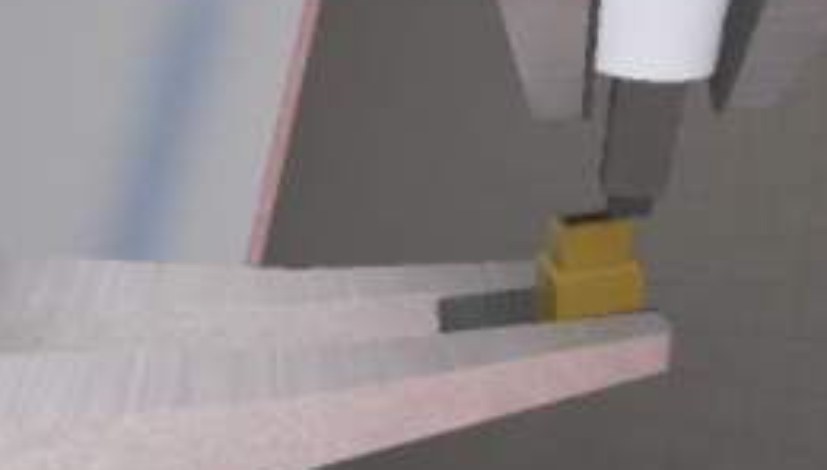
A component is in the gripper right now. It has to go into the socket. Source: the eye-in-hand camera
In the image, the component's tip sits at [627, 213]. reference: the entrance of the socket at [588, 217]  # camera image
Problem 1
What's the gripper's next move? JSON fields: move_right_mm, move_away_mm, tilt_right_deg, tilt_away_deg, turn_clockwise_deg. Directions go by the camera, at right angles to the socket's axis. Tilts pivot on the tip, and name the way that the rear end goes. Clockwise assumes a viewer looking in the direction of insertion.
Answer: {"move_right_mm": -5.9, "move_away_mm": 2.8, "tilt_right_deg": -6, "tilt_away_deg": 14, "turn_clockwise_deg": -16}

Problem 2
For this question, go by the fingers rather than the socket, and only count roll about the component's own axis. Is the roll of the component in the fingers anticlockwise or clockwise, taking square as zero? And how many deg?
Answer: Can't tell exactly from this view: probably between 20° clockwise and 14° anticlockwise. I'd look again from closer, or from another side.

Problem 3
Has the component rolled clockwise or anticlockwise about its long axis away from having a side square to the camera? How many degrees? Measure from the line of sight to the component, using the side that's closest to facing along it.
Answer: Can't tell exactly from this view: somewhere between 3° anticlockwise and 37° anticlockwise. I'd look again from closer, or from another side.

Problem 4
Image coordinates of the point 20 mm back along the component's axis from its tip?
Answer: [645, 97]

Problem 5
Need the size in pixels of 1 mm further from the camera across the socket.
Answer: 2.6

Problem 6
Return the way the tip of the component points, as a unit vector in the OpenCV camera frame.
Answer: [-0.06, 0.80, 0.60]

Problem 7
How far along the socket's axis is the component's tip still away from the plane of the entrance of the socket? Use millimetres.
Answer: 2.1 mm

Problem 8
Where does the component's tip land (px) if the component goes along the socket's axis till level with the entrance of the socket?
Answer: [627, 226]

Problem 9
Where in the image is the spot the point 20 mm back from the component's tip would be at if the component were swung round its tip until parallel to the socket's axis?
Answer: [630, 83]
